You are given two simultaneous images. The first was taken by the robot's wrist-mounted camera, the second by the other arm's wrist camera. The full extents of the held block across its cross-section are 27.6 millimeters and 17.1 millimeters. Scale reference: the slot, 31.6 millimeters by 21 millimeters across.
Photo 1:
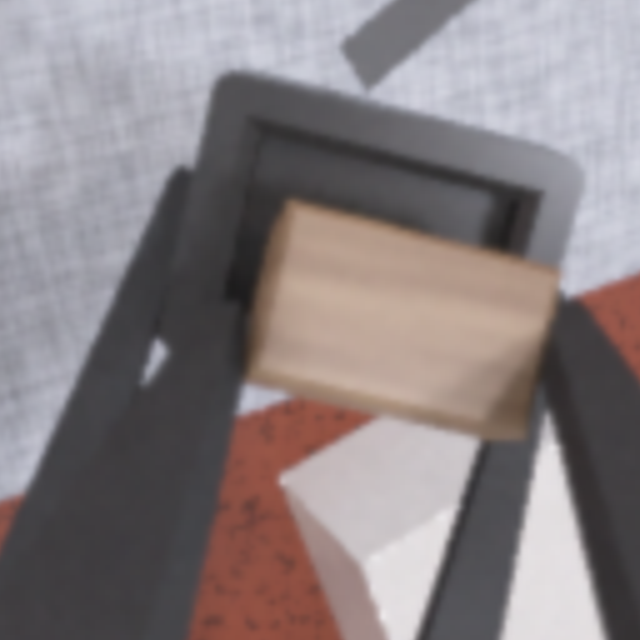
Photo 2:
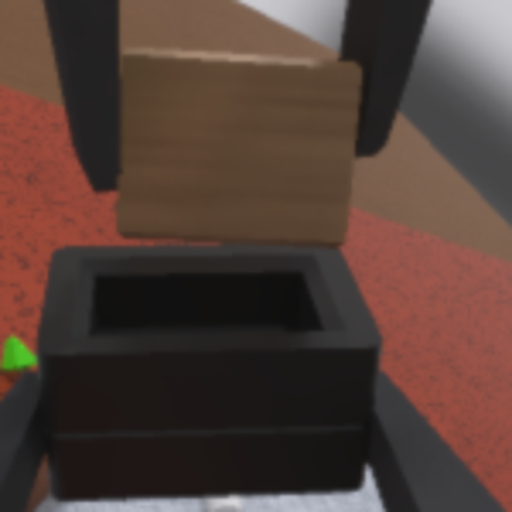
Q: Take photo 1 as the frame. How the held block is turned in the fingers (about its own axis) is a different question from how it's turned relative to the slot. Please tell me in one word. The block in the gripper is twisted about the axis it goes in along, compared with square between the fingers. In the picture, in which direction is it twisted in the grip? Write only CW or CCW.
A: CW

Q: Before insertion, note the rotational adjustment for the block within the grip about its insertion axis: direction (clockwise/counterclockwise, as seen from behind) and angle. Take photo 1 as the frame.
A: Counterclockwise, 13°

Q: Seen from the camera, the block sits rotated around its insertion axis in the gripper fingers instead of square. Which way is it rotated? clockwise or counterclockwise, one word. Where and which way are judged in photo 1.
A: clockwise

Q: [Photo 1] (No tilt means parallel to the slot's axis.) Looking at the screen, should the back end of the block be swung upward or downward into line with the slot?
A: downward

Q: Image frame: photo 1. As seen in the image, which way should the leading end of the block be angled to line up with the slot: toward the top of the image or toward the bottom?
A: top

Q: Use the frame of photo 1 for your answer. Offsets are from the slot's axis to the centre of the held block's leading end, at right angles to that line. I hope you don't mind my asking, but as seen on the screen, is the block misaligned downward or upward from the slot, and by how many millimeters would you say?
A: Downward, 7.1 mm

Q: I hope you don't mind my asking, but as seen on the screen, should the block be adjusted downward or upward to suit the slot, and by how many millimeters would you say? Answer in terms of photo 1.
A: Upward, 7.1 mm

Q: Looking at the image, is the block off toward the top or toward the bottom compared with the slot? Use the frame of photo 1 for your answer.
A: It's off toward the bottom of the image.

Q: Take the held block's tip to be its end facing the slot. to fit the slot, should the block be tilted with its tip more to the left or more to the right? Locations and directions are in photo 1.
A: right

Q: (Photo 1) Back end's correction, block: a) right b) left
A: b
